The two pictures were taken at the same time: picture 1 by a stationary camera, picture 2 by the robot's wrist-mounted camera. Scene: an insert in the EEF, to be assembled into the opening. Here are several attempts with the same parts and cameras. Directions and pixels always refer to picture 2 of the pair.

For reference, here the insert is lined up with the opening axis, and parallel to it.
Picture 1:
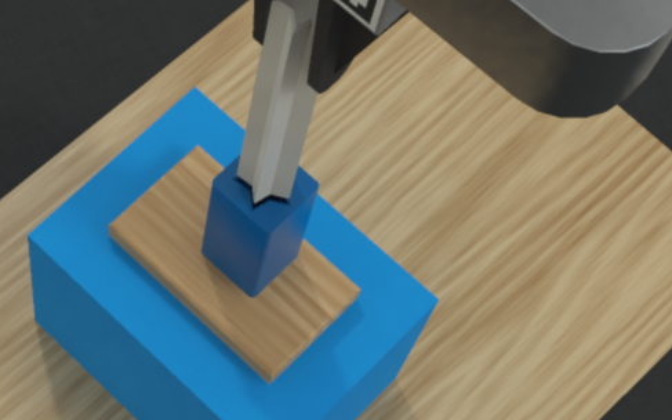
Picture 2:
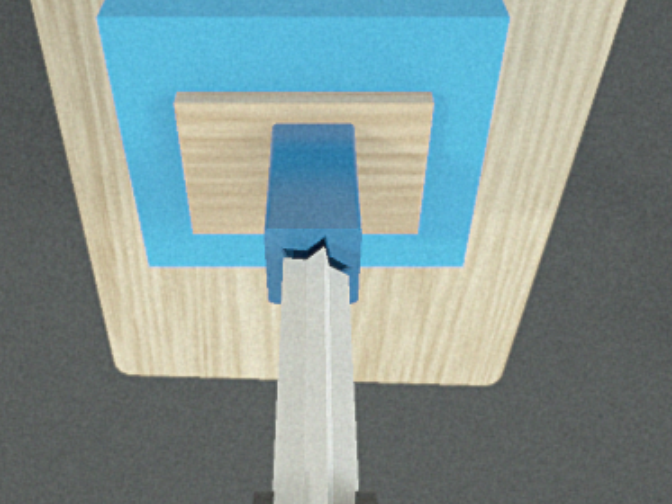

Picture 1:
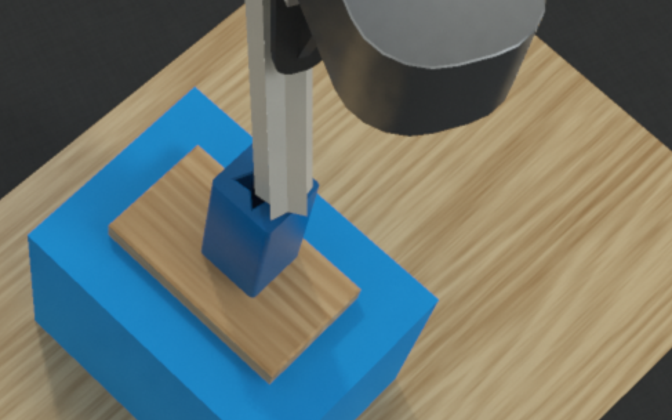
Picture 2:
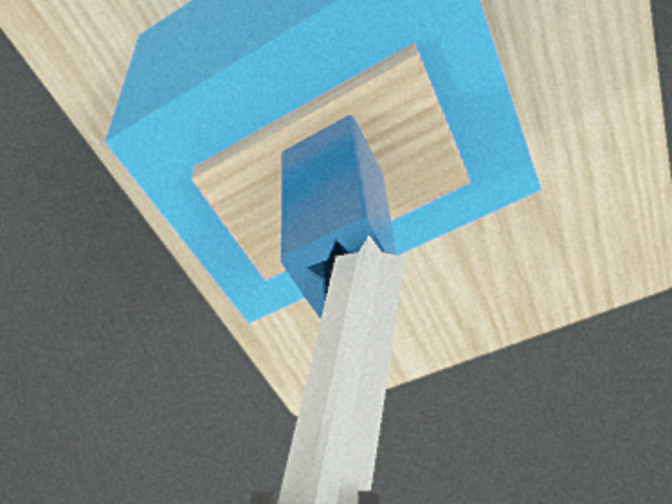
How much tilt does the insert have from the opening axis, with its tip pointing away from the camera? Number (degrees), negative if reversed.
-2
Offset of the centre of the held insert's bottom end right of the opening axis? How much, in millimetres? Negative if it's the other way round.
7.3
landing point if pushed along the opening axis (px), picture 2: [371, 260]
